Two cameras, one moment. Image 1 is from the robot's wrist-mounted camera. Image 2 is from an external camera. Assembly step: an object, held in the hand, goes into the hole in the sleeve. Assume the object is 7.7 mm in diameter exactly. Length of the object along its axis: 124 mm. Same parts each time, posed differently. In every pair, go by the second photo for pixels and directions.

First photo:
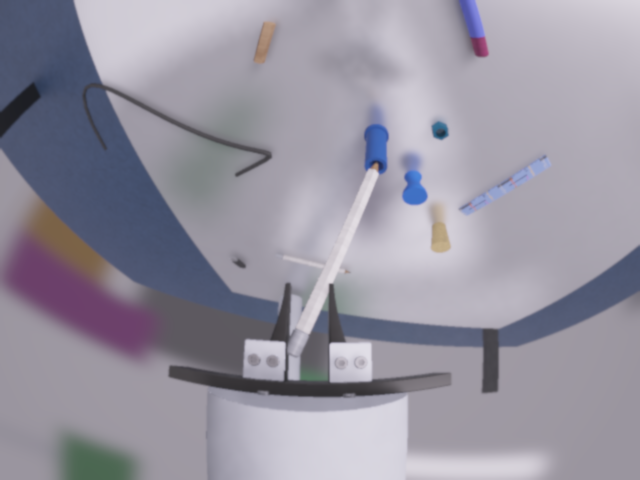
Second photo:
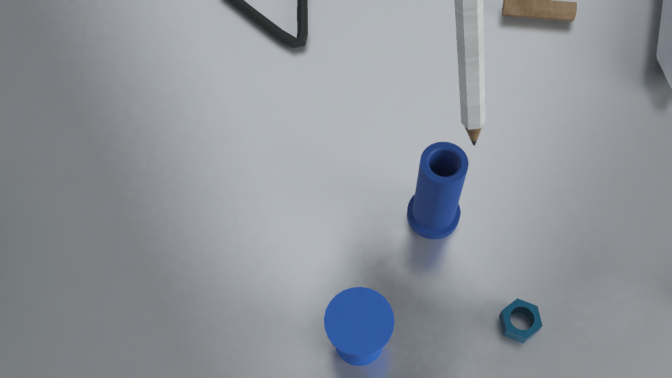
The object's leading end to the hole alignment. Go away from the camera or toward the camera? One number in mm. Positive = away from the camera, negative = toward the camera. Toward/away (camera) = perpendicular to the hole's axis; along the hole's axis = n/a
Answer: -5.1
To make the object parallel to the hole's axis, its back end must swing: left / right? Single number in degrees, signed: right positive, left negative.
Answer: 11

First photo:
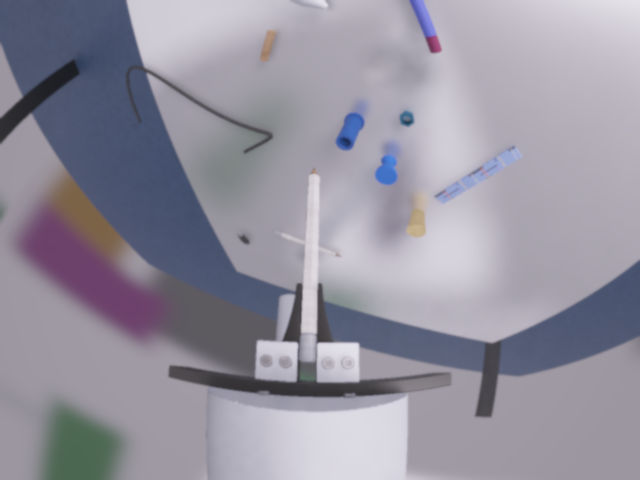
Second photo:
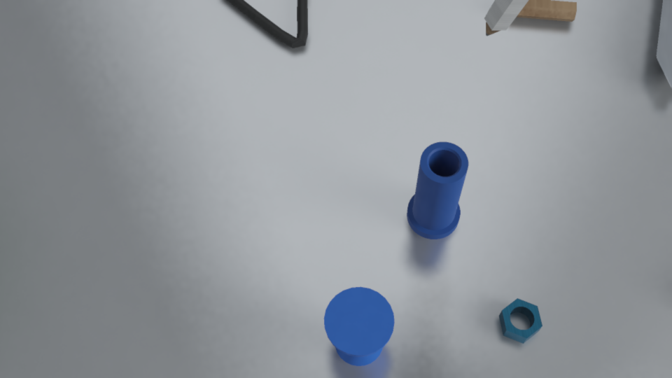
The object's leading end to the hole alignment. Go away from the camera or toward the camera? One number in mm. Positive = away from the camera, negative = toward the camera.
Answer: -13.2
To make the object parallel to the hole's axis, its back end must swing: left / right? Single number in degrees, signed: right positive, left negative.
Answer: -10

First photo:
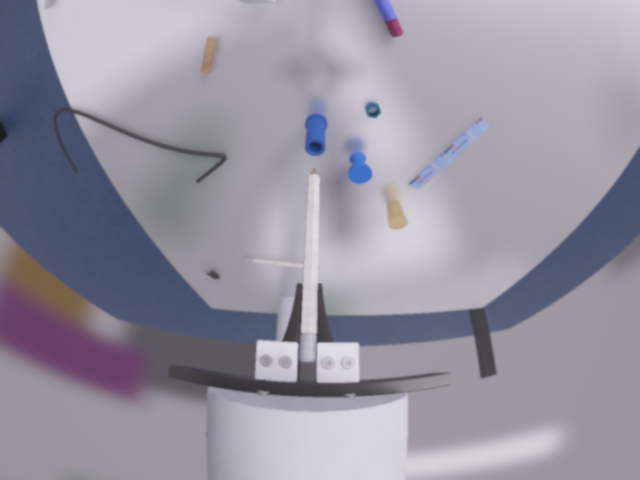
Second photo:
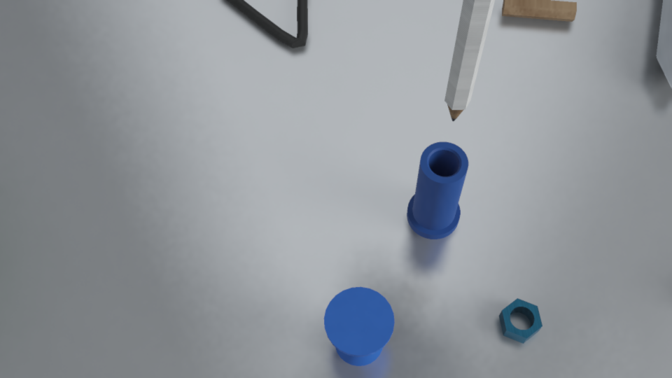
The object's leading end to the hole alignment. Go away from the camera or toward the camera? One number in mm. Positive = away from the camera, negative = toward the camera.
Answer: 0.0
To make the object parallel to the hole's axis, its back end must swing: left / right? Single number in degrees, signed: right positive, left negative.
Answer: 0

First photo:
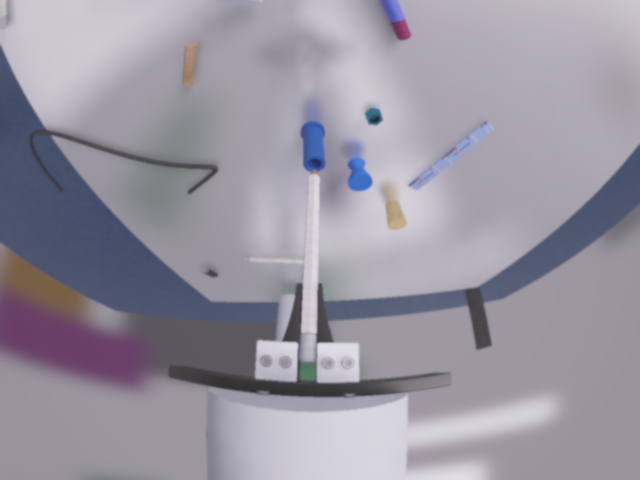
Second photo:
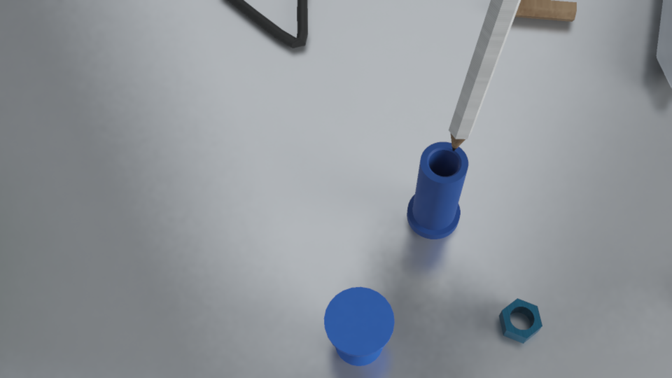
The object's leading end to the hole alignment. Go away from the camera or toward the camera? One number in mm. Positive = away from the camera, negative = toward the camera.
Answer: -1.4
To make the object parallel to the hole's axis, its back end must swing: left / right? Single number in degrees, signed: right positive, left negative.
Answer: -4

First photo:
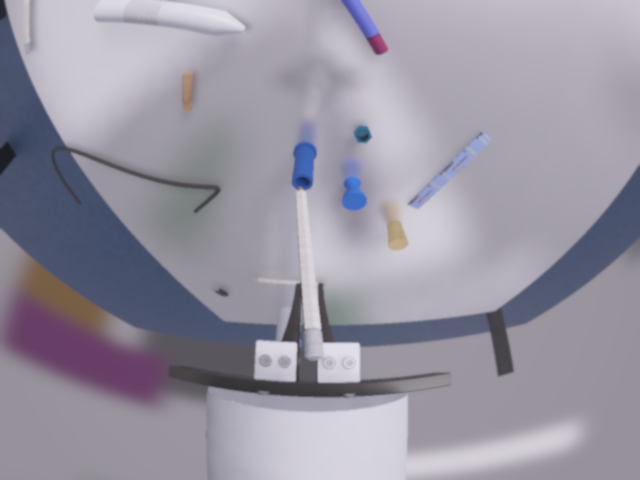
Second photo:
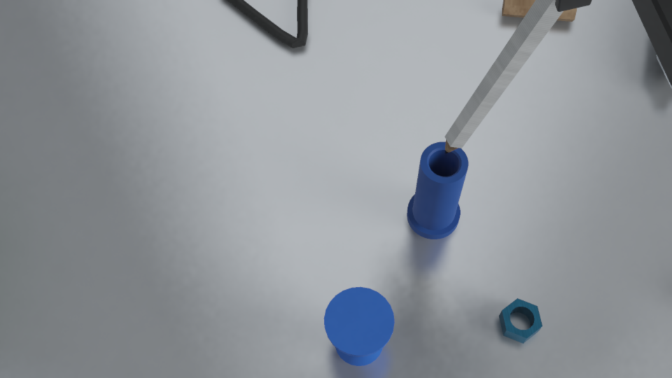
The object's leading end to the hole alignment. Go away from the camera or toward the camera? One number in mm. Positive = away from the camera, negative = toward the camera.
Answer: -1.5
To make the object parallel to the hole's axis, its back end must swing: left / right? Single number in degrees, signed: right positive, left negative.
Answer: -12
